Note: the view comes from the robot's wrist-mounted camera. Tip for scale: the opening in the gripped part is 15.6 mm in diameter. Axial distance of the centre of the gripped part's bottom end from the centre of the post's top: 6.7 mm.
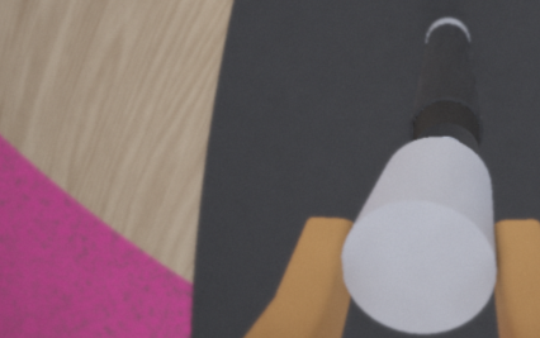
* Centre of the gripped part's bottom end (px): (436, 189)
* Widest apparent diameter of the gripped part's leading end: 109 px
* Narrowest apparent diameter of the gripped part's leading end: 100 px
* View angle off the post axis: 26°
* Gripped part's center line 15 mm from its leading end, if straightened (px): (434, 236)
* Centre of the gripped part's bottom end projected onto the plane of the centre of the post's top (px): (437, 171)
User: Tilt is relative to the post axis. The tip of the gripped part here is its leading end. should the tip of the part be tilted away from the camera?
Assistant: no
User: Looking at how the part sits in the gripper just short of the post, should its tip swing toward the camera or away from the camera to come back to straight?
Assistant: Its tip should swing 8° toward the camera.
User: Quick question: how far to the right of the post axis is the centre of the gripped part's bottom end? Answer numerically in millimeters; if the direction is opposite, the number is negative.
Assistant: -1.6
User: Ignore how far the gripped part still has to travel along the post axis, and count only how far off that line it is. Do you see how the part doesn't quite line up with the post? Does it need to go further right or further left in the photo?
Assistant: It needs to go further right.
